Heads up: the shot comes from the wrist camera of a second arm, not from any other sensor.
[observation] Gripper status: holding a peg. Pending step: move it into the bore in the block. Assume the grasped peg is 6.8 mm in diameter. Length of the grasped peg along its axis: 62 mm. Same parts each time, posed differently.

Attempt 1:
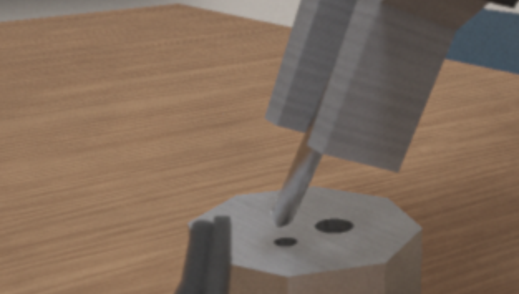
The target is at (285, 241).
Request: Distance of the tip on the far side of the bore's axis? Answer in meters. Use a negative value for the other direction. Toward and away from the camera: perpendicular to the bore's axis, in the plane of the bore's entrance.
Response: 0.0004
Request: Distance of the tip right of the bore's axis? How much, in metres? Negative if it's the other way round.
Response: -0.0018
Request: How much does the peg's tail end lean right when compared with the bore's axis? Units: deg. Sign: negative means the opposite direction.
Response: 17
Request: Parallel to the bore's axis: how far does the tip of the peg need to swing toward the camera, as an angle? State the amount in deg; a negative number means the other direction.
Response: 30

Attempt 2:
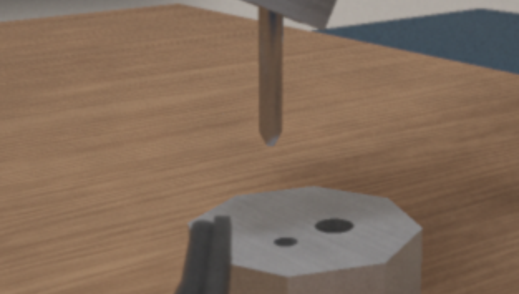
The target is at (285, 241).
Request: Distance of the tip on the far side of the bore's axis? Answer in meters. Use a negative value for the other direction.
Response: 0.0001
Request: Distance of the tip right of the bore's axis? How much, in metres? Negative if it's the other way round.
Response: -0.0034
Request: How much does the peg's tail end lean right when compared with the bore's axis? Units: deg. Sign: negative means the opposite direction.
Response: 2
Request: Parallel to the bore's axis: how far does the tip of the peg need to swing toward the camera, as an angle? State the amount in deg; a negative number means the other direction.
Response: -1

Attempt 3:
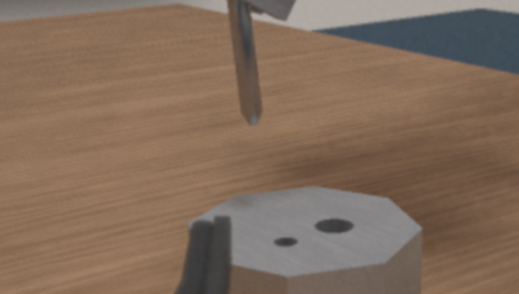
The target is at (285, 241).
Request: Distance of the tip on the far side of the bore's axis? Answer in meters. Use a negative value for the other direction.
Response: 0.0203
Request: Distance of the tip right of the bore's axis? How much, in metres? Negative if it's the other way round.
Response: -0.0083
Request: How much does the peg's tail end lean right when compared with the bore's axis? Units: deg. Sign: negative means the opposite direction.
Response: -5
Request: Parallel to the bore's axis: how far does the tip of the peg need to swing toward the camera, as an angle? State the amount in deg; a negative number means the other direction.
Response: -5

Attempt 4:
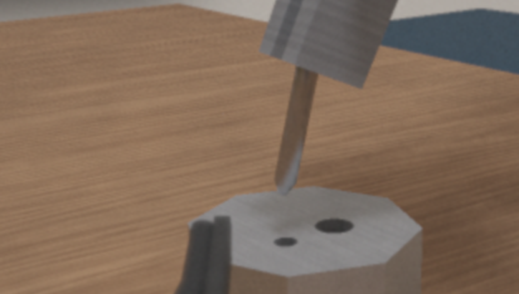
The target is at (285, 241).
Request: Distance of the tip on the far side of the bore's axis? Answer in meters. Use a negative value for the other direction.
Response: 0.0049
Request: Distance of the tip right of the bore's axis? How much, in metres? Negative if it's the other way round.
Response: -0.0005
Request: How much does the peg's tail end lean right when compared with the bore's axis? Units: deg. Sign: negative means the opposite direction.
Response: 13
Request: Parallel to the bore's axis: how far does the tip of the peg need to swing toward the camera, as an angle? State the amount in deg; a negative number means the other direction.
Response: -3

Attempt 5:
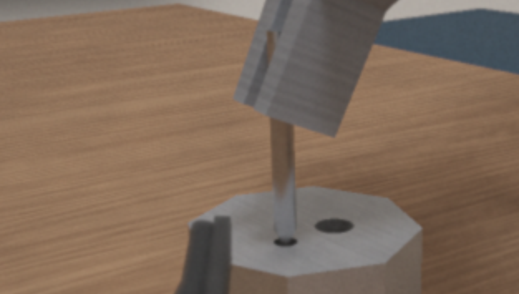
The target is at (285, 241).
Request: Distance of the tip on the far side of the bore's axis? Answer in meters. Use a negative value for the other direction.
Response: 0.0000
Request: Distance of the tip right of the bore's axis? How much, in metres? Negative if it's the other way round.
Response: 0.0000
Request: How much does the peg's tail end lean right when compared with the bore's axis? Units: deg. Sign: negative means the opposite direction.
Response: 0
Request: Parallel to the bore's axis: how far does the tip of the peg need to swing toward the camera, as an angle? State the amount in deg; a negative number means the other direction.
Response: 0

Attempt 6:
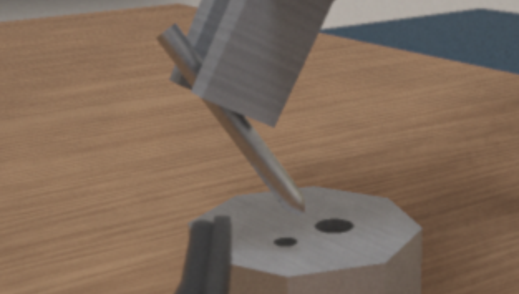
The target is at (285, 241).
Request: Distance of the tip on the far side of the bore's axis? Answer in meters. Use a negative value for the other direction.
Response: -0.0088
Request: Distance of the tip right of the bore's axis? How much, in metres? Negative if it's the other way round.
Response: 0.0049
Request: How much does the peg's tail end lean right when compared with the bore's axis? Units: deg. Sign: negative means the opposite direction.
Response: -34
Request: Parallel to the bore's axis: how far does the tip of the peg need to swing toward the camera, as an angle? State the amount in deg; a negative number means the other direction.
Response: -4
